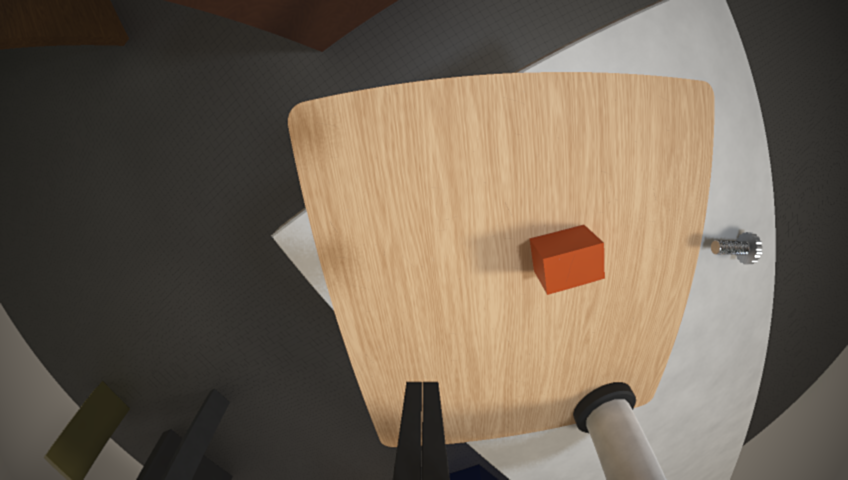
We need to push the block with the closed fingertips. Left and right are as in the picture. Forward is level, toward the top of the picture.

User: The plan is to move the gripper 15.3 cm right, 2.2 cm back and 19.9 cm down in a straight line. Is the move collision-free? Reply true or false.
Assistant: false
